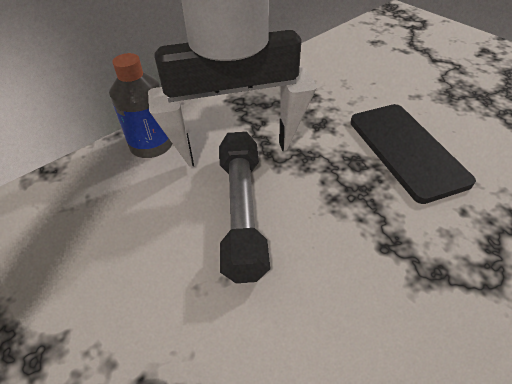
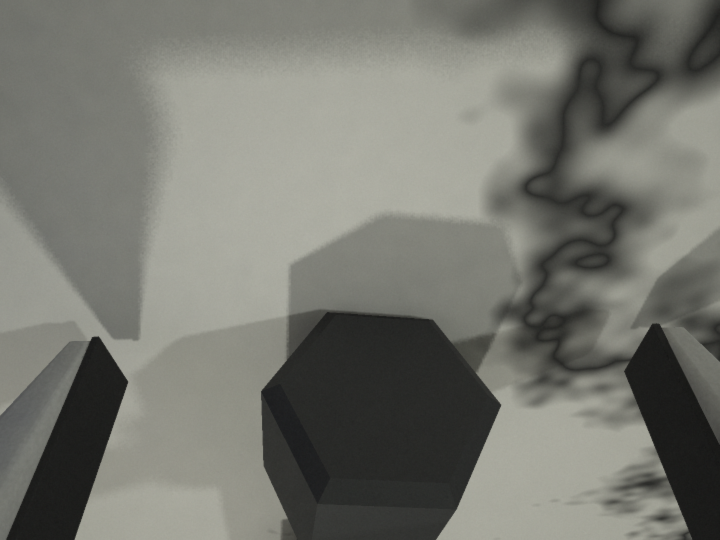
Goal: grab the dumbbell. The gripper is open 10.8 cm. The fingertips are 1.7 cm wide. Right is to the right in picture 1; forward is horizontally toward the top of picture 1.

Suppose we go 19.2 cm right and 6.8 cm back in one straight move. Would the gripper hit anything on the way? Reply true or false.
true
